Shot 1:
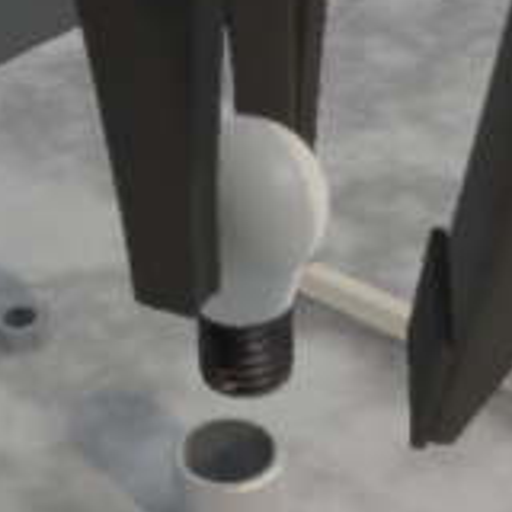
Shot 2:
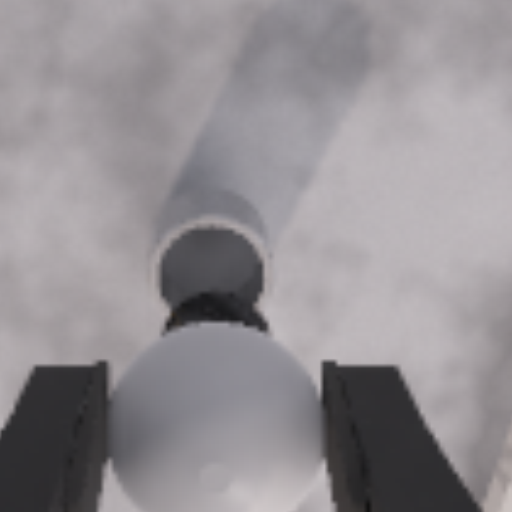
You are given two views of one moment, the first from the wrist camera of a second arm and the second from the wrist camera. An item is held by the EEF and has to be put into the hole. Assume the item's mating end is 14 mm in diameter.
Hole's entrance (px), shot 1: (228, 450)
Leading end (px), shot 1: (246, 369)
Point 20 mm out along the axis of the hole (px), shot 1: (223, 349)
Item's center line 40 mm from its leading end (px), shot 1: (237, 132)
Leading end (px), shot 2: (215, 341)
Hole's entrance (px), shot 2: (211, 277)
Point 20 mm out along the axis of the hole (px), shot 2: (213, 323)
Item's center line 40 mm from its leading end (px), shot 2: (216, 477)
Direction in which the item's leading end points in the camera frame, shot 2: [-0.08, -0.27, 0.96]
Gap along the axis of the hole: 1.70 cm
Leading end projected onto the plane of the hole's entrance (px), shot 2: (213, 301)
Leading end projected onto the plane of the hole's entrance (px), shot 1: (248, 455)

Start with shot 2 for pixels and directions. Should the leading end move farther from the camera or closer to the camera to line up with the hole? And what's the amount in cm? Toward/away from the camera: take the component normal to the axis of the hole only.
Closer, 0.34 cm

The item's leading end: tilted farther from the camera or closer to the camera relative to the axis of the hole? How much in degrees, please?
0°
